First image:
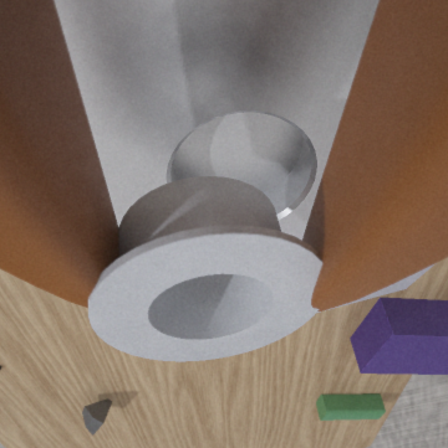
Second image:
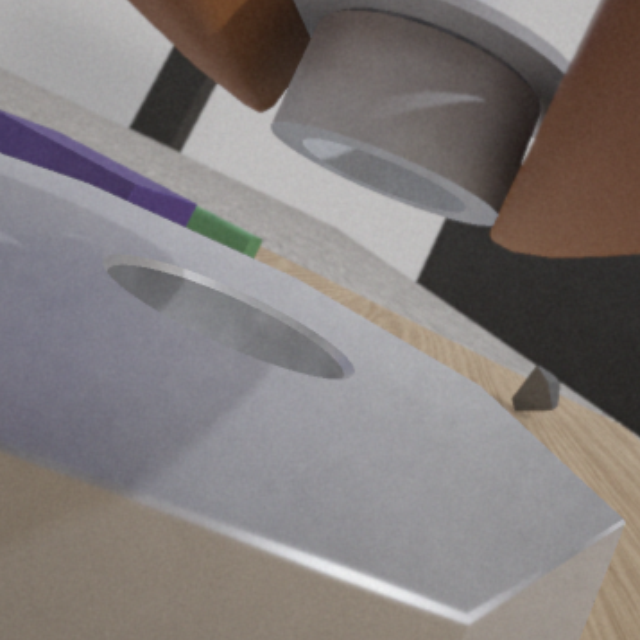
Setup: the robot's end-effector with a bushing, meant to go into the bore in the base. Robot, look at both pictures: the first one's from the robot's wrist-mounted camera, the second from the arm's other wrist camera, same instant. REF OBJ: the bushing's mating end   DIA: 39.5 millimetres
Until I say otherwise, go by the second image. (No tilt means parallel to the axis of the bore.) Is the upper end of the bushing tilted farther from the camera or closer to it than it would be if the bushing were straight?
farther
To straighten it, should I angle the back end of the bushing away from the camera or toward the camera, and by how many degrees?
Toward the camera, 6 degrees
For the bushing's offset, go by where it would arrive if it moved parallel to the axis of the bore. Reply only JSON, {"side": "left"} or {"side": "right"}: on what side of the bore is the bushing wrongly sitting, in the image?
{"side": "right"}
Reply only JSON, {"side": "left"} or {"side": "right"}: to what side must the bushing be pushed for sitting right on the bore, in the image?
{"side": "left"}
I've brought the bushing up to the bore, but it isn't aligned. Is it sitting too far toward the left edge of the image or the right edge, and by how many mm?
The right edge, 12.5 mm
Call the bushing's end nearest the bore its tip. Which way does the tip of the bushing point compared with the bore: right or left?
Right
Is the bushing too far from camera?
No
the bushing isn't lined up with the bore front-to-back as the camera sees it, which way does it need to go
back, away from the camera
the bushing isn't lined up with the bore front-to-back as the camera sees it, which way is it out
forward, toward the camera
